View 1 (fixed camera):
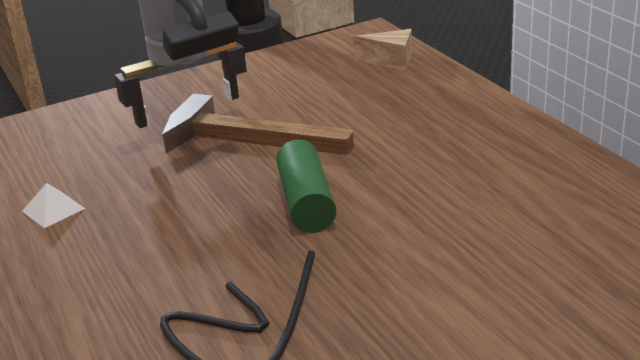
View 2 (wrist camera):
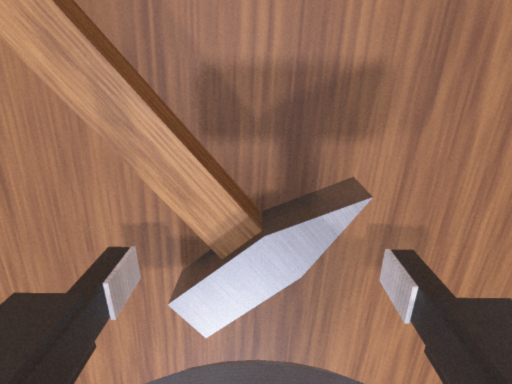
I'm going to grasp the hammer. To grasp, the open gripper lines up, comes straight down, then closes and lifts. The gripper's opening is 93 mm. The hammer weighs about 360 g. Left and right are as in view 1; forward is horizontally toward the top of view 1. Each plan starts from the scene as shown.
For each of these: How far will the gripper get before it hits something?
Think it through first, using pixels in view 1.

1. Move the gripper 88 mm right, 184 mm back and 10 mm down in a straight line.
Path of the gripper's tip: (188, 110) to (262, 207)
Height above the table: 27 mm to 17 mm
After 139 mm, a finger hits the rod at (282, 160).
Answer: About 139 mm

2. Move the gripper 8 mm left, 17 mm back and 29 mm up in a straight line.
Path of the gripper's tip: (188, 110) to (174, 93)
Height above the table: 27 mm to 56 mm
Nothing is in the way.
Answer: All the way

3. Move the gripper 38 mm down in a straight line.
Path of the gripper's tip: (188, 110) to (193, 141)
Height above the table: 27 mm to -11 mm
After 28 mm, a finger hits the table at (147, 144).
Answer: About 28 mm

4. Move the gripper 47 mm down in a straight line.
Path of the gripper's tip: (188, 110) to (194, 149)
Height above the table: 27 mm to -21 mm
After 28 mm, a finger hits the table at (147, 144).
Answer: About 28 mm
